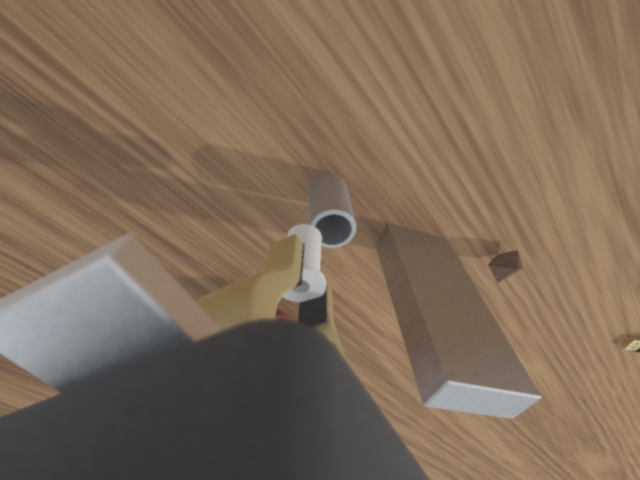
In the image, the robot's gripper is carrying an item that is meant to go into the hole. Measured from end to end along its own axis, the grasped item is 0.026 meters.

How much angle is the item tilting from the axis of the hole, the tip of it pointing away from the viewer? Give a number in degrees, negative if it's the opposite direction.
-7
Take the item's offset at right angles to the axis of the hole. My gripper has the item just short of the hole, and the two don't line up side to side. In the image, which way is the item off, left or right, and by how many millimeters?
Left, 12.7 mm
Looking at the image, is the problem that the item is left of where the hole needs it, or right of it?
It's left of it.
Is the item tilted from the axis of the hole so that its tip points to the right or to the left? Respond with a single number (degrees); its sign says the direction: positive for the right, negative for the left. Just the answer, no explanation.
+5
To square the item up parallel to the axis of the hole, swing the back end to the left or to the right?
right
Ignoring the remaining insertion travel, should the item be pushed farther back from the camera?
Yes.
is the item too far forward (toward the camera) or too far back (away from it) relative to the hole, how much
too far forward, 2.9 mm
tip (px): (304, 237)
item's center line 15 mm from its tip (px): (301, 263)
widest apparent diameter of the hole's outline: 38 px
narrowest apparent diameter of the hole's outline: 31 px
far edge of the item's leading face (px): (306, 249)
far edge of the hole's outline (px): (333, 245)
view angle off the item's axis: 43 degrees
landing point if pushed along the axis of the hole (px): (304, 227)
